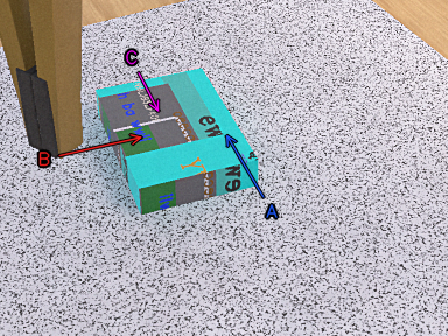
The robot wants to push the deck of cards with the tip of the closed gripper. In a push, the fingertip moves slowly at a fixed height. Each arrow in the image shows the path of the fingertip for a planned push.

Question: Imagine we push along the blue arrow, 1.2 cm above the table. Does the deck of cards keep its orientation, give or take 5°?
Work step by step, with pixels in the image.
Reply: The push goes from (263, 197) to (227, 136).
In the image, it goes mostly up.
The center of mass is at (173, 136). Projected to the push's height, it's at (173, 130).
The push's line passes right of the center of mass.
Pushing up, right of the center of mass, turns it counterclockwise.
Answer: No
